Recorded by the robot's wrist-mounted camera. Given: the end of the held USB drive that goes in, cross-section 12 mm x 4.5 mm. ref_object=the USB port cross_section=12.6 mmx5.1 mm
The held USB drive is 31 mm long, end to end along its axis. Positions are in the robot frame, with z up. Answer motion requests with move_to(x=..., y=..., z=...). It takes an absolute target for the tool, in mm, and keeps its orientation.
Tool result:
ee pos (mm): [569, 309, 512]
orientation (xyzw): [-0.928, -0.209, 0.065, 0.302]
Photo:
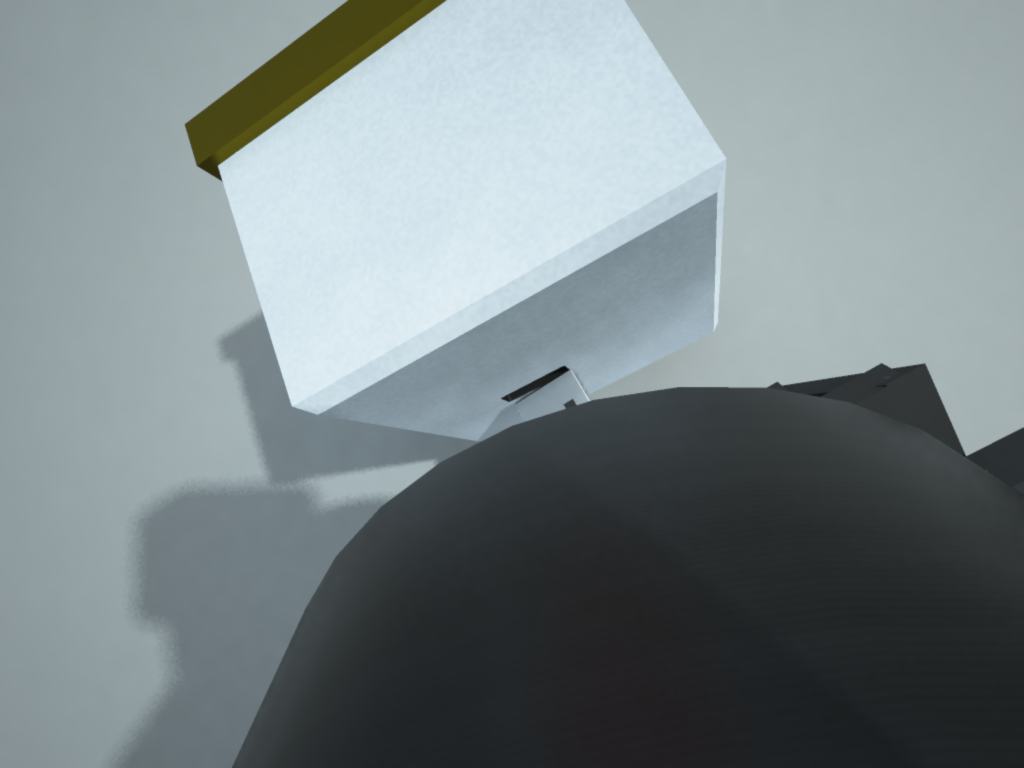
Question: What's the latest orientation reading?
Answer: [-0.928, -0.209, 0.065, 0.302]

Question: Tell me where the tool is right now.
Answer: [569, 309, 512]
